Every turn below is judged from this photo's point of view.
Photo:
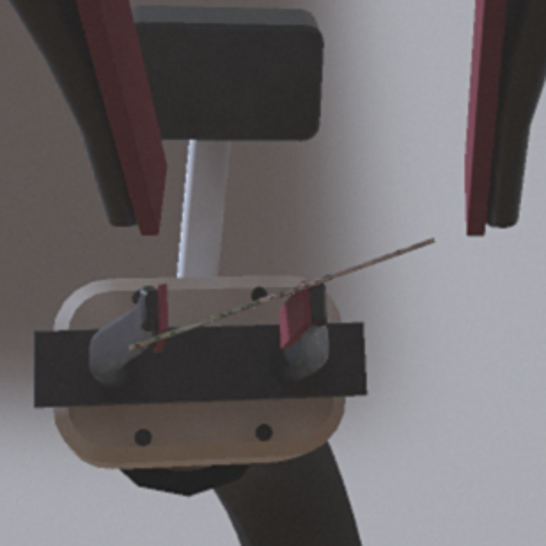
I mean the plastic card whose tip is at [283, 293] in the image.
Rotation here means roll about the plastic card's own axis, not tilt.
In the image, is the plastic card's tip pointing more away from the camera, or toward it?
toward
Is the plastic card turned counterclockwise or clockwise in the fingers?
counterclockwise
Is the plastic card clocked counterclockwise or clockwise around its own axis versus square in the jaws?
counterclockwise
